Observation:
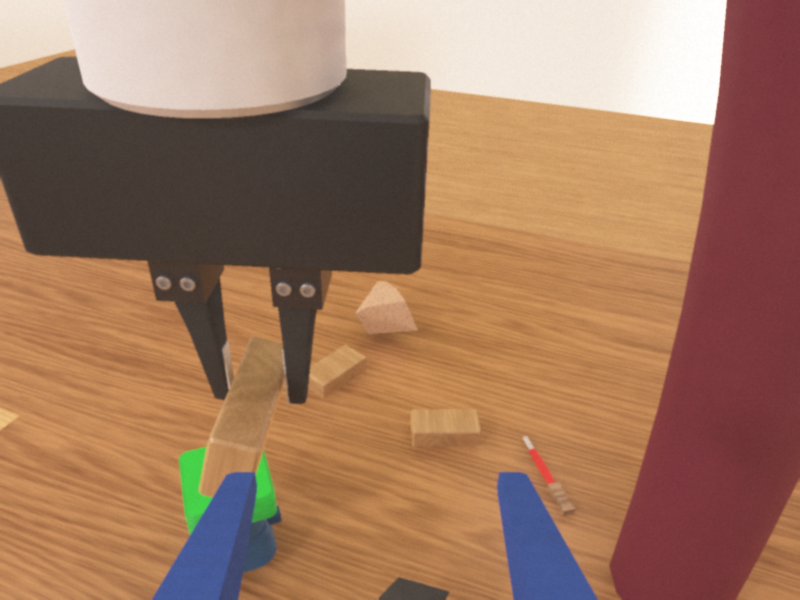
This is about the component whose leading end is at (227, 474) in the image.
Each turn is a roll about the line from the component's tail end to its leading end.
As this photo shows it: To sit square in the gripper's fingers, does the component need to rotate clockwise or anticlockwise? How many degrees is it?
anticlockwise, 15°

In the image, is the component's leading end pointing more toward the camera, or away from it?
toward

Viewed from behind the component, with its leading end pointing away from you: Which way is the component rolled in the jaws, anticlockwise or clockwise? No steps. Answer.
anticlockwise

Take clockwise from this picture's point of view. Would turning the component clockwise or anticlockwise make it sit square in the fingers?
anticlockwise
